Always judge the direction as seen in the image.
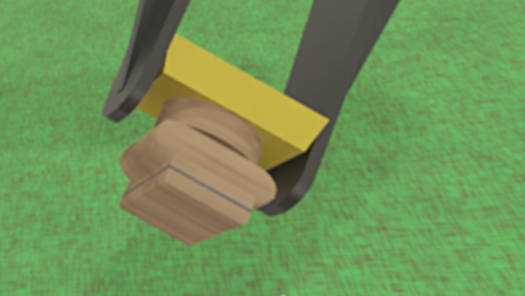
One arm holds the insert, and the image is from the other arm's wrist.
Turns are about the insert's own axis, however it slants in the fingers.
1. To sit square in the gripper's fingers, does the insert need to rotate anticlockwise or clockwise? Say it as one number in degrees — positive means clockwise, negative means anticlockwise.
3
